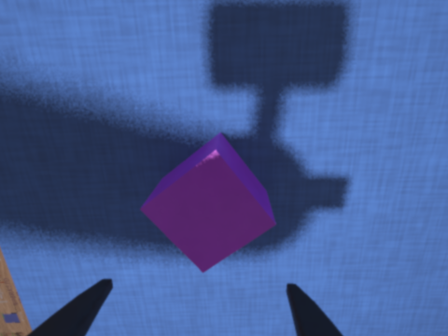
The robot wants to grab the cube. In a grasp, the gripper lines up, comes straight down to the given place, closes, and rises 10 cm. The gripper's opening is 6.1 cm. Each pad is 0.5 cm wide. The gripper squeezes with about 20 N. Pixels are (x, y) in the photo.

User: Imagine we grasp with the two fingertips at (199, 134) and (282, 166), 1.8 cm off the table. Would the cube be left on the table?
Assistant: Yes.
